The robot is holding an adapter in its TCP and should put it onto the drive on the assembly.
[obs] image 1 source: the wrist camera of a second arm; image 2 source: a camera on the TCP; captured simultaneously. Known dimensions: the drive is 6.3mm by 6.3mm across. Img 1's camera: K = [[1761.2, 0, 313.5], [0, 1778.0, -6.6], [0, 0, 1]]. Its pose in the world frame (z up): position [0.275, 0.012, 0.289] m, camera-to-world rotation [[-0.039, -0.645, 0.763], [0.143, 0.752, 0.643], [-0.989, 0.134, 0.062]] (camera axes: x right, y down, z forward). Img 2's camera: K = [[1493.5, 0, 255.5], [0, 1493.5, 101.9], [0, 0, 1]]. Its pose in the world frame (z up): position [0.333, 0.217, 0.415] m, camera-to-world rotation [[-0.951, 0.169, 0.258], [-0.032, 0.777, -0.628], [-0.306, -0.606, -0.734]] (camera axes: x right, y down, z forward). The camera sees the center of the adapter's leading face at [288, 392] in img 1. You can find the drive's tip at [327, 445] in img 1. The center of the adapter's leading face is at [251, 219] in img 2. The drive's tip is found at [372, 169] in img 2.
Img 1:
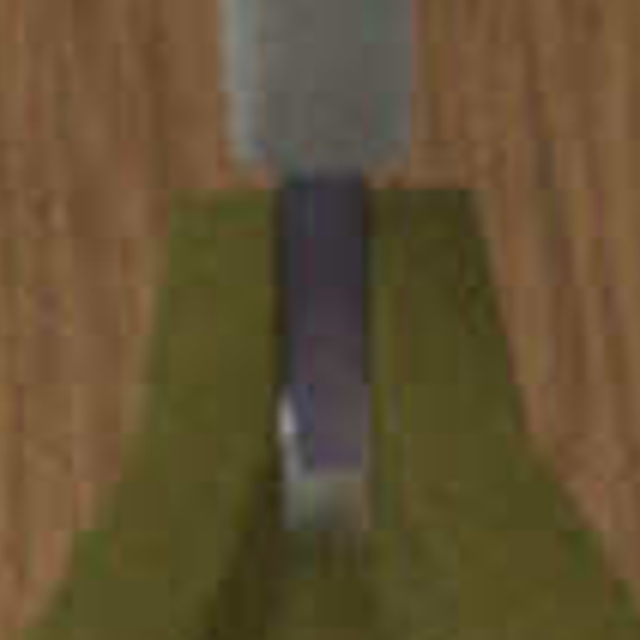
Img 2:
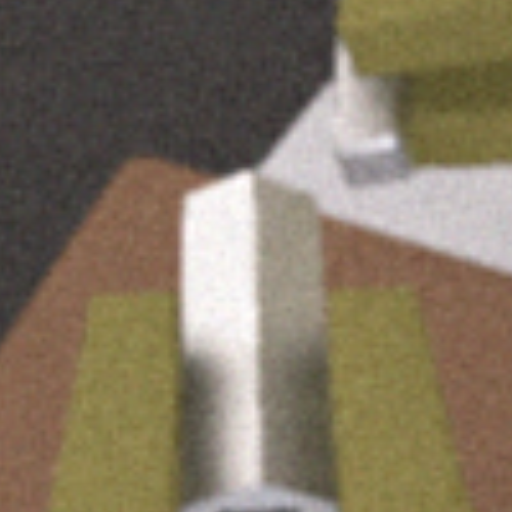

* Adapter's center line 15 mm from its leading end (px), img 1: [298, 503]
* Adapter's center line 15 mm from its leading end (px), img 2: [255, 351]
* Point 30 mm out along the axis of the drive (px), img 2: [367, 436]
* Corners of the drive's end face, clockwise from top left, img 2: [338, 155], [392, 145], [406, 182], [353, 191]
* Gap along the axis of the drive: 6.9 mm
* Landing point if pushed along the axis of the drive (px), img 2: [257, 165]
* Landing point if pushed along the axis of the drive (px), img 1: [286, 341]
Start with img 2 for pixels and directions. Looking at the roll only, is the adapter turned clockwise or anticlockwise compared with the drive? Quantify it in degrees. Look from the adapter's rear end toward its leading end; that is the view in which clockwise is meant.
Clockwise, 18 deg
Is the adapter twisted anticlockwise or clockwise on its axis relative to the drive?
Clockwise
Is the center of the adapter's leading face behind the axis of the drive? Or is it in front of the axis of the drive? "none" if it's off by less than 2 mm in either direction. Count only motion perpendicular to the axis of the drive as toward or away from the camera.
none
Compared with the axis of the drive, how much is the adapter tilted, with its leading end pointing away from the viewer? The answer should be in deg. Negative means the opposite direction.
0
